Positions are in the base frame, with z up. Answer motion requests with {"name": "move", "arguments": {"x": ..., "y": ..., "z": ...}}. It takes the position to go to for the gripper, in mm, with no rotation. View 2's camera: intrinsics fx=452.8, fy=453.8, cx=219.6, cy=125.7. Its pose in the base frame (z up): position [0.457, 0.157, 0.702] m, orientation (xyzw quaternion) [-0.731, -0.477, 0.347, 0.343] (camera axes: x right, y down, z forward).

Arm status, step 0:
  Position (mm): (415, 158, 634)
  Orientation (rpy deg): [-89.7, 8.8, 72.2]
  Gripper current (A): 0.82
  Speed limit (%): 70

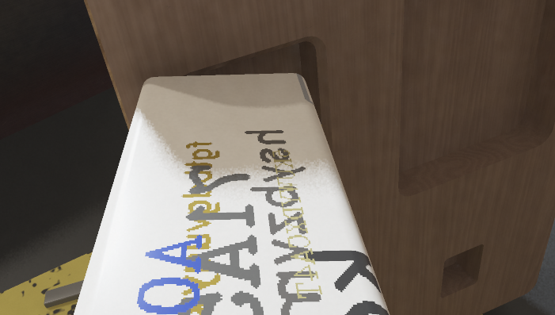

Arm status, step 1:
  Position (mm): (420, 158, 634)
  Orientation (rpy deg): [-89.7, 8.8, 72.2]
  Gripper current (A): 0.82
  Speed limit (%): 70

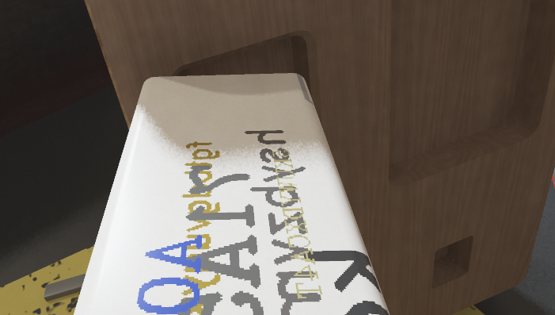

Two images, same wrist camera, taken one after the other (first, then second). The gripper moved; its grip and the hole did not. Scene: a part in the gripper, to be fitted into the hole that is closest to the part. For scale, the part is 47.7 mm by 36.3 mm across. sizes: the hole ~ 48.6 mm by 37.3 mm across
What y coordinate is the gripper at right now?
158
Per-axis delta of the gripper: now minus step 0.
(5, 0, 0)
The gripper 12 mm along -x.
{"name": "move", "arguments": {"x": 408, "y": 158, "z": 634}}
